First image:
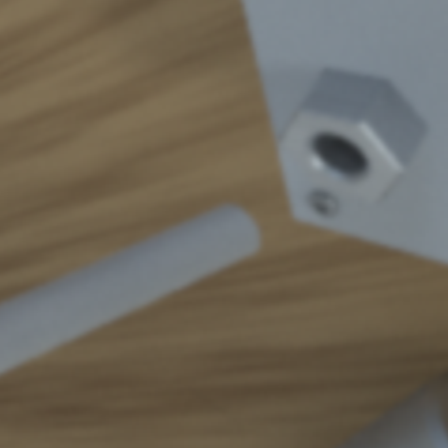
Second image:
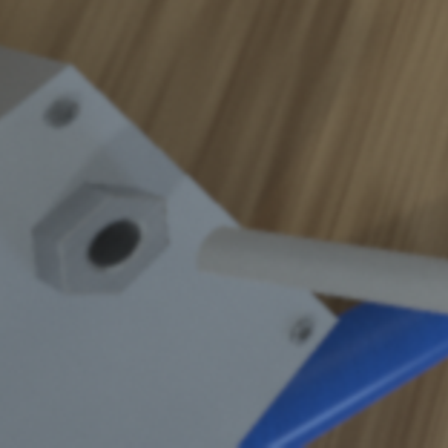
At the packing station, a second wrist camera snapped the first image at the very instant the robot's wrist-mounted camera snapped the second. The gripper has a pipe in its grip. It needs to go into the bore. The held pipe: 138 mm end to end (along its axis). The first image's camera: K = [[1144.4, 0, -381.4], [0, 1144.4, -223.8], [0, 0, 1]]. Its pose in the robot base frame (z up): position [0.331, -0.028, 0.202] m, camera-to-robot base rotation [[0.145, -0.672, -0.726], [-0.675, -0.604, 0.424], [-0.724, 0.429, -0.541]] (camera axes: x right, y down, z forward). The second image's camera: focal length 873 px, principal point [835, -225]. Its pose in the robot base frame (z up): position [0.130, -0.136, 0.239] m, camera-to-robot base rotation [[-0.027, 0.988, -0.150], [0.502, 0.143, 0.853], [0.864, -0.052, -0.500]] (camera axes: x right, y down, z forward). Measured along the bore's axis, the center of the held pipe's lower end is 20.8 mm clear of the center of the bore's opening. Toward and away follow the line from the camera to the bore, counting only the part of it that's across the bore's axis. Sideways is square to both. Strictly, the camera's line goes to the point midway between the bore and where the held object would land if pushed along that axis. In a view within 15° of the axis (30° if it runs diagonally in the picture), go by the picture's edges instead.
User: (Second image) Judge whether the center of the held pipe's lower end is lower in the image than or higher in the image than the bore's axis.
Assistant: higher
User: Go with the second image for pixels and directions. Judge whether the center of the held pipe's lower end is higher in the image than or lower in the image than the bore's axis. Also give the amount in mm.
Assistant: 4.5 mm higher
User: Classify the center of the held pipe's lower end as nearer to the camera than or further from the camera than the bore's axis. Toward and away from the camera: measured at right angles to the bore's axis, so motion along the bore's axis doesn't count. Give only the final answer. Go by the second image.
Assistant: further
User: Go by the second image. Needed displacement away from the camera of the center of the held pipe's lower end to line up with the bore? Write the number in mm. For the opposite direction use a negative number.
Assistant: -2.6
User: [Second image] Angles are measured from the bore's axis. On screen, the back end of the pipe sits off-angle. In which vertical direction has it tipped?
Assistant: Up
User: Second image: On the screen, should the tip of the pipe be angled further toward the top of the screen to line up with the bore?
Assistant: Yes
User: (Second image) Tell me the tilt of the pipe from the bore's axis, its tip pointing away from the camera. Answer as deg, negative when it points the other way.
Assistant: -18
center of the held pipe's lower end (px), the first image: [238, 228]
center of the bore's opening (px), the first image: [337, 157]
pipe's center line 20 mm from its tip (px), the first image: [132, 277]
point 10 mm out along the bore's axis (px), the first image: [310, 200]
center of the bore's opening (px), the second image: [117, 244]
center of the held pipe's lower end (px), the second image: [215, 249]
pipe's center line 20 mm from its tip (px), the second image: [325, 267]
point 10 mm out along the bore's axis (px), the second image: [145, 258]
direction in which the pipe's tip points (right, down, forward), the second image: [-0.98, -0.04, 0.18]
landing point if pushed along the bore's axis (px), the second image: [153, 222]
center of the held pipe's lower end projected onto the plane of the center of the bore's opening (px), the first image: [298, 138]
